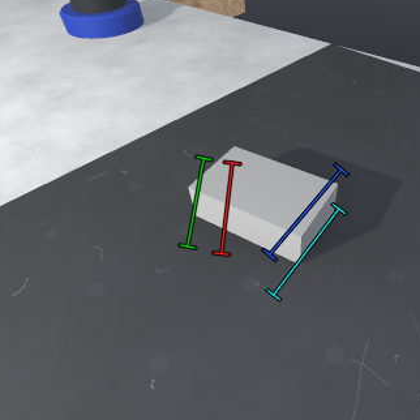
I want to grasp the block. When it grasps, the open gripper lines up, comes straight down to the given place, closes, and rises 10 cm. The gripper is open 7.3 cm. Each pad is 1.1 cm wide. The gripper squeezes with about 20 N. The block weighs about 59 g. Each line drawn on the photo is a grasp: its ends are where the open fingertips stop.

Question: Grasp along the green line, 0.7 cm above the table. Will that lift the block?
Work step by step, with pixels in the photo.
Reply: Open fingertips: (203, 158) and (187, 246)
Way in: clear.
The fingers overlap it by 1.5 cm from their tips.
They meet a corner or a slope.
That's too steep for friction to hold.
Answer: No.
